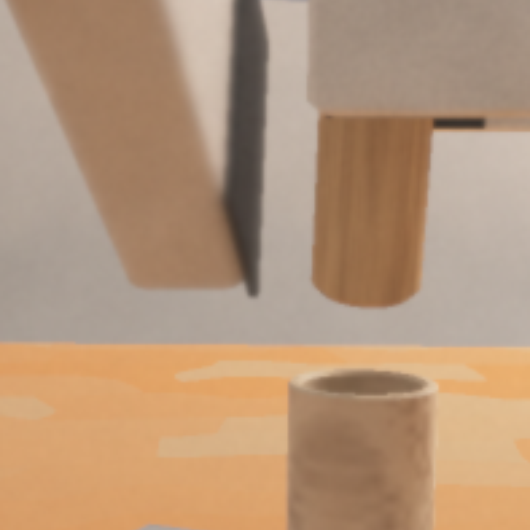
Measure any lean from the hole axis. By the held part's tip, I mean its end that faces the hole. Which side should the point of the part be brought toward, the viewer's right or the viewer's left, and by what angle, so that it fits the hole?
The viewer's right, 2°
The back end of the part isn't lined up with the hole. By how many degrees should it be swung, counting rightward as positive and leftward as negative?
-2°
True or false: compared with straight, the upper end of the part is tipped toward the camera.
True
